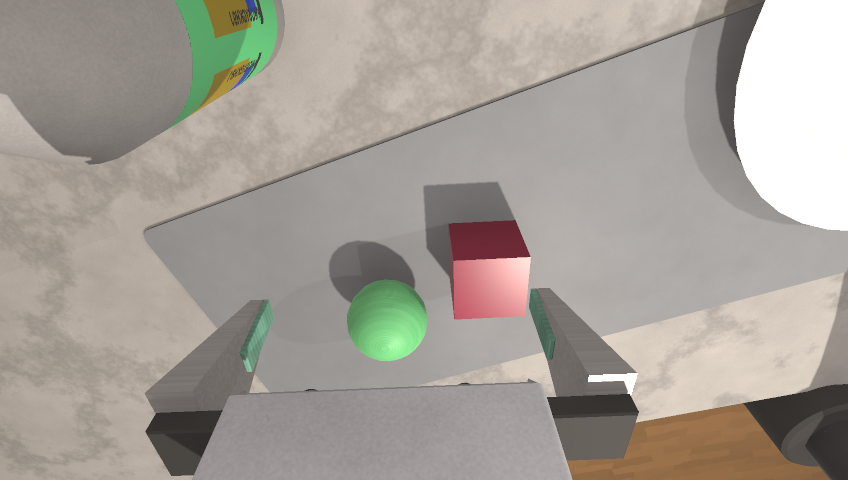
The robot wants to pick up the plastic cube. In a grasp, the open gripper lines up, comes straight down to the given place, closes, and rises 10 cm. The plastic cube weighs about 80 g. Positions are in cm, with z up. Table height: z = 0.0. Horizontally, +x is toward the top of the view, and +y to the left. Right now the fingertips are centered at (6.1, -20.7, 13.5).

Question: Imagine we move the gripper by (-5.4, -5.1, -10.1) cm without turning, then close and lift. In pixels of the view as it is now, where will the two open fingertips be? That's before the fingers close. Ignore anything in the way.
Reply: (418, 268) and (565, 262)

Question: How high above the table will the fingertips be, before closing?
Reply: 3.4 cm

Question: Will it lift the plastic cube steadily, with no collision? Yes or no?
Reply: Yes
